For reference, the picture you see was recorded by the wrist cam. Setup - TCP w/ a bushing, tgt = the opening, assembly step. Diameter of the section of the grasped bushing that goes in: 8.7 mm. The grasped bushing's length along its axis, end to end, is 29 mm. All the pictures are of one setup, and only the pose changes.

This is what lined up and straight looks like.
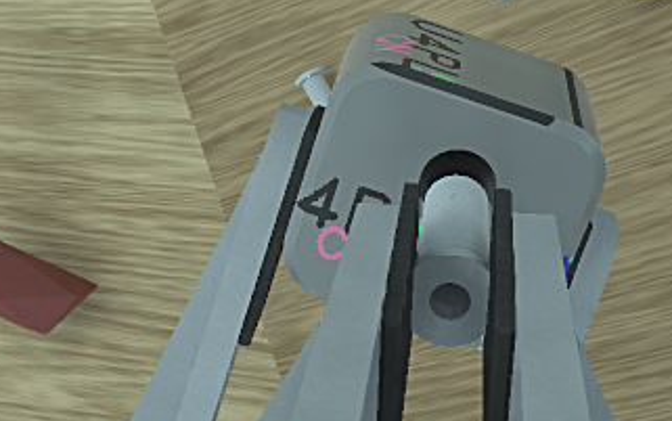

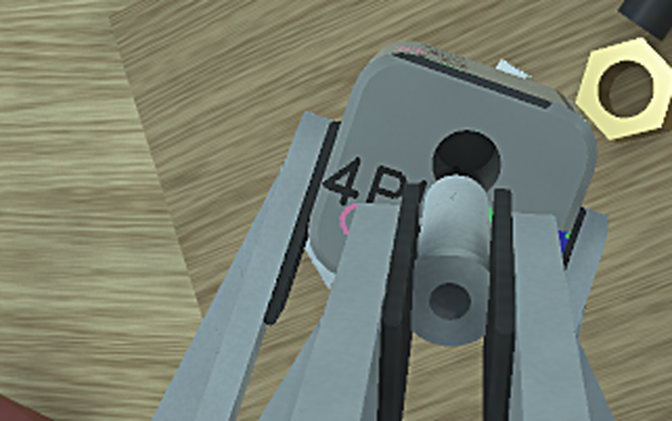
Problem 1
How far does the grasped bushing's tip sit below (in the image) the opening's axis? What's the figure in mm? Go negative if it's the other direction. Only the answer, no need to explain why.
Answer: 1

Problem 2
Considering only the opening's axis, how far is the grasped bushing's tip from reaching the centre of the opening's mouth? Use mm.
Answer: Unclear when looking along the axis: about 18 to 39 mm. A side view would settle it.

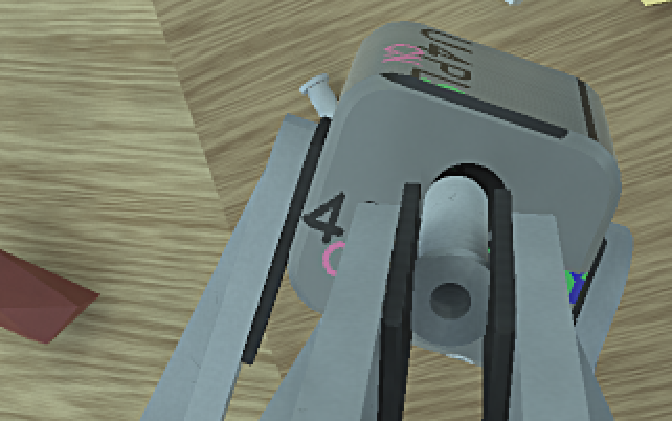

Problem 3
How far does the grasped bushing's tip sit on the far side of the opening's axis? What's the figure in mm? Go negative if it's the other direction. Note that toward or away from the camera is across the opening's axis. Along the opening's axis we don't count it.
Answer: 0

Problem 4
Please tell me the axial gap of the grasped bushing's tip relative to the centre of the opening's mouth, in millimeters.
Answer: 1 mm

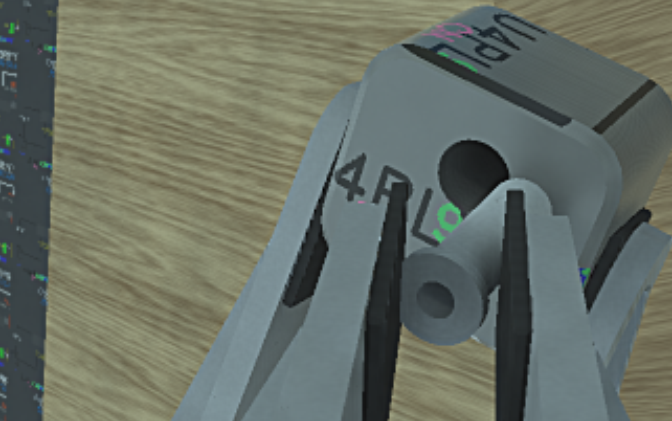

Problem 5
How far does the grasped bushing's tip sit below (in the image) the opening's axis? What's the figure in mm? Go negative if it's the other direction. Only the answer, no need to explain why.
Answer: 2

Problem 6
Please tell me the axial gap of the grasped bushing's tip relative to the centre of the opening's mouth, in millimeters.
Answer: 4 mm

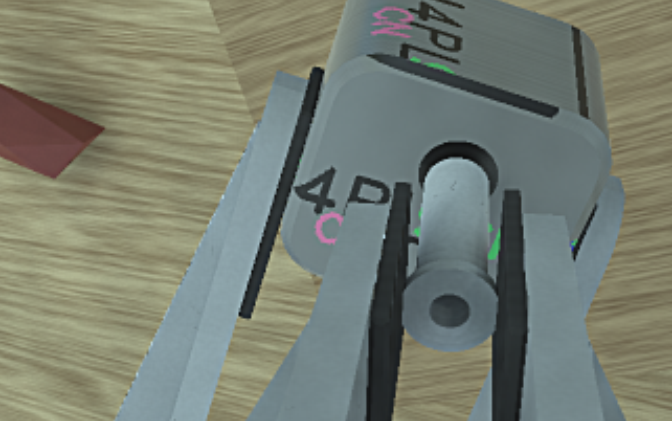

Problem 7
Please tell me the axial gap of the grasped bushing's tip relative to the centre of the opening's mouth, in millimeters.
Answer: 3 mm

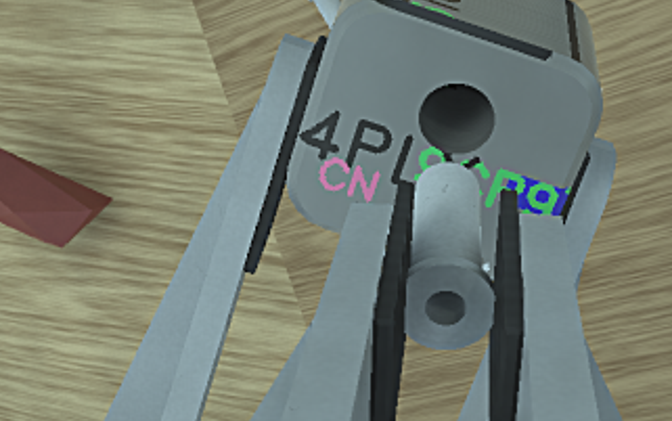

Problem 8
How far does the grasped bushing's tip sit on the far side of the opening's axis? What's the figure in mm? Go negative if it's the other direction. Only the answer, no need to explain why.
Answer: 4

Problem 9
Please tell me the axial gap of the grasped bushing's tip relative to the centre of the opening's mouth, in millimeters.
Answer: 14 mm

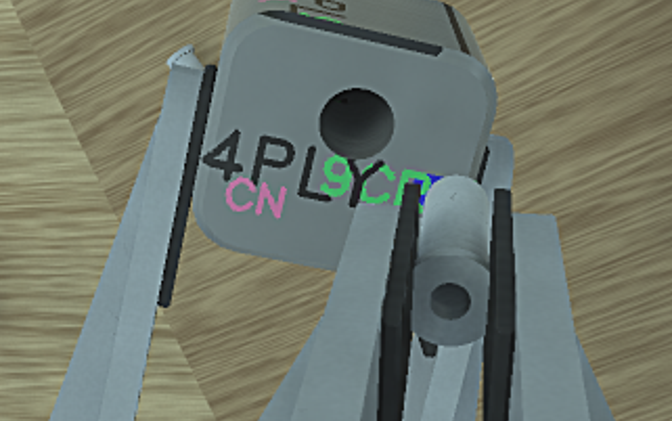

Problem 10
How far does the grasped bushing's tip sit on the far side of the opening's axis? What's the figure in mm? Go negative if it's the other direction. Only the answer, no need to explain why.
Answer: 8

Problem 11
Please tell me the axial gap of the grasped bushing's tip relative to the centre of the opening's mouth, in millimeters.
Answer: 16 mm

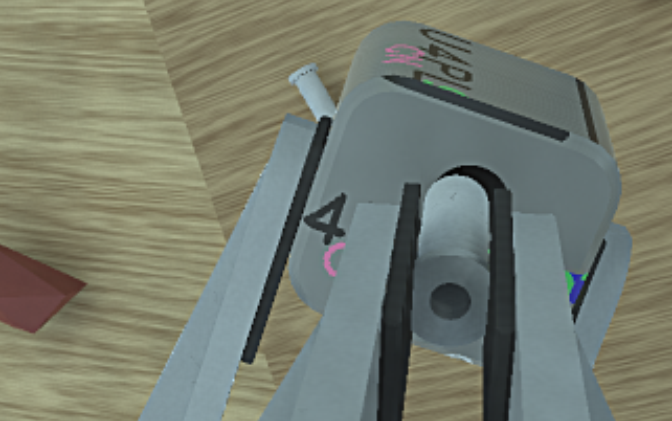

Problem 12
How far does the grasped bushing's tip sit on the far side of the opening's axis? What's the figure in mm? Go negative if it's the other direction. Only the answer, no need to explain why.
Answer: 0

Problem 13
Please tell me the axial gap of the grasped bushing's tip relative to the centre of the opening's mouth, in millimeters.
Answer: 2 mm
